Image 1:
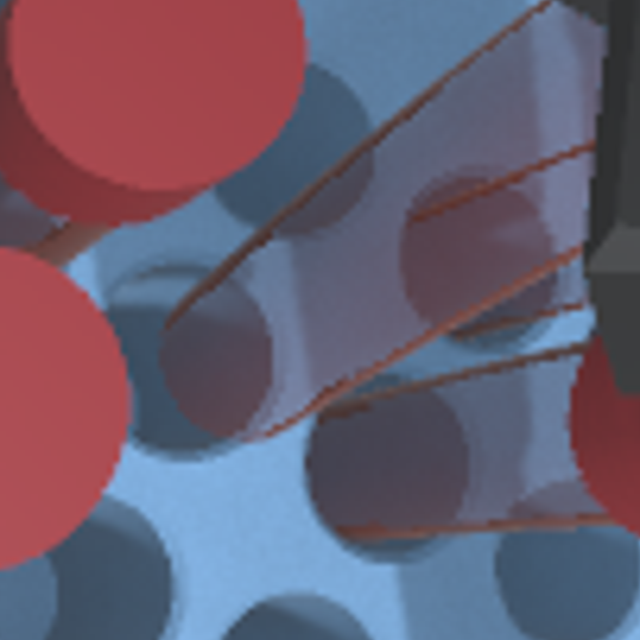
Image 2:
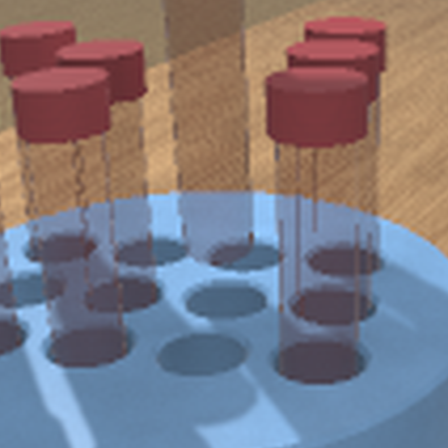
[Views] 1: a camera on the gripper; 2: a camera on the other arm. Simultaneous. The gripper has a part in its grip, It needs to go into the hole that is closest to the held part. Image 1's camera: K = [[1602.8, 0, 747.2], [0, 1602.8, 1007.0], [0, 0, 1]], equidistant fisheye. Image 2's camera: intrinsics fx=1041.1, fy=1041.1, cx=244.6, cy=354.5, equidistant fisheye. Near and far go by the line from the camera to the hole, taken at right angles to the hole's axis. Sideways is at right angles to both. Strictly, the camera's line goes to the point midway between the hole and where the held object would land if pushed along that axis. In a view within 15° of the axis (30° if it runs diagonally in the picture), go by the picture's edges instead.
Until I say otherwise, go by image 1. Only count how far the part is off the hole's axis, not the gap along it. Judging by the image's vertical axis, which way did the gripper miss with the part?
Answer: Down

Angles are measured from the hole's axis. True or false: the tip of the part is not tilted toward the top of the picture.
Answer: True

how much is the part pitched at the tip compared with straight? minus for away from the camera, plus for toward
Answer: +6°
